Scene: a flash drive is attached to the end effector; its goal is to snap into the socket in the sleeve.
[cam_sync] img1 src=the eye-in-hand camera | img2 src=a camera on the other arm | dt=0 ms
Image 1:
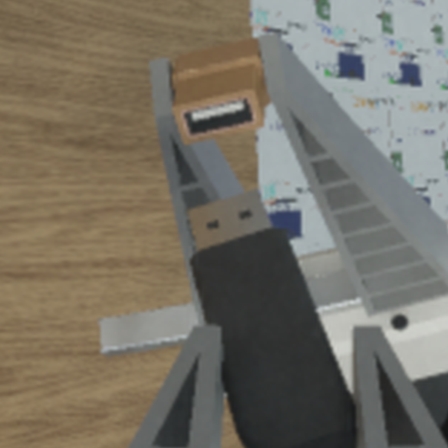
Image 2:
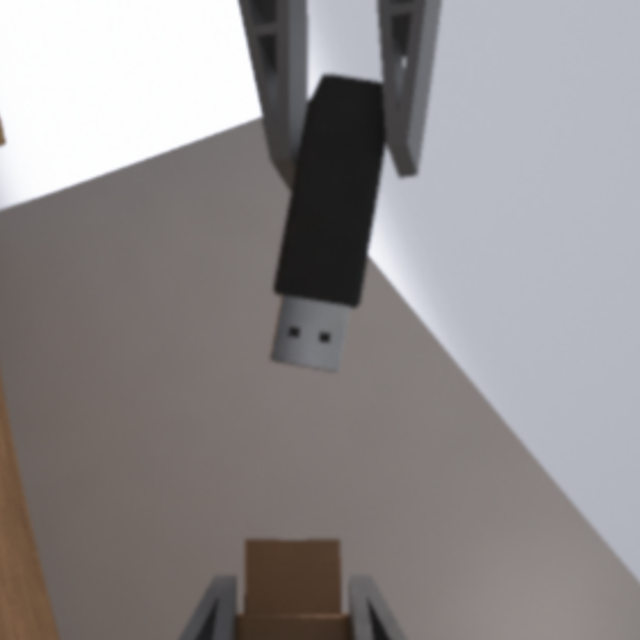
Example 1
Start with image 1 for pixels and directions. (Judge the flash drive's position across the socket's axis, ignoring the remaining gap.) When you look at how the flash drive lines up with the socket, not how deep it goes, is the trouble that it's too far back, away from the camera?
Yes
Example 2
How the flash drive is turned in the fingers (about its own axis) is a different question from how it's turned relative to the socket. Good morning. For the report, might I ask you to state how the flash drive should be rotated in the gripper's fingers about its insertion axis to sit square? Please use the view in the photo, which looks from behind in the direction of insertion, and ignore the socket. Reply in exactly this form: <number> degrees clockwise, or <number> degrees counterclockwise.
14 degrees clockwise
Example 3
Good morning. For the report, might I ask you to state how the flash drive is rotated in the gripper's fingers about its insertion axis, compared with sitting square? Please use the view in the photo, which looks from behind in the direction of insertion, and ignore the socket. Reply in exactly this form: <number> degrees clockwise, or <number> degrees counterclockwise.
14 degrees counterclockwise
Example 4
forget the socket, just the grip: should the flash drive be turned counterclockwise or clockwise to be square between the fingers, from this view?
clockwise
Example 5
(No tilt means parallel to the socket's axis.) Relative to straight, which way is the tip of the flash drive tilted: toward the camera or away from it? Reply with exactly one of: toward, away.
toward
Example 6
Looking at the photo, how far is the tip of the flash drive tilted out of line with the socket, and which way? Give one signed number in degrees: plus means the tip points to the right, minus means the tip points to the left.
-14°
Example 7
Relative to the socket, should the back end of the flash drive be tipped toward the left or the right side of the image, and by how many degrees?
Toward the left side, 14 degrees
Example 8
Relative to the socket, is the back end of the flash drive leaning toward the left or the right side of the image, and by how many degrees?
Toward the right side, 14 degrees
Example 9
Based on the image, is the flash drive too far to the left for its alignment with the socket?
No
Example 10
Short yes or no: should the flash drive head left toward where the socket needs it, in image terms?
Yes
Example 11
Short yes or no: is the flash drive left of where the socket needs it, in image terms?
No
